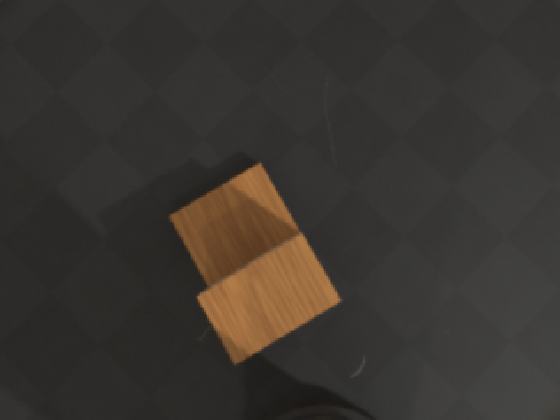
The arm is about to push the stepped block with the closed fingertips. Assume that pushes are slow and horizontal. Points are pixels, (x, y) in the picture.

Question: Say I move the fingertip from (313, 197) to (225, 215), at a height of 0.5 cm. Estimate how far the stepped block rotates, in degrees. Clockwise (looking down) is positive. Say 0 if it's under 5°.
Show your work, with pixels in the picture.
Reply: In the picture, it goes mostly left.
The center of mass is at (263, 278).
The push's line passes above the center of mass.
Pushing left, above the center of mass, turns it counterclockwise.
Answer: -44
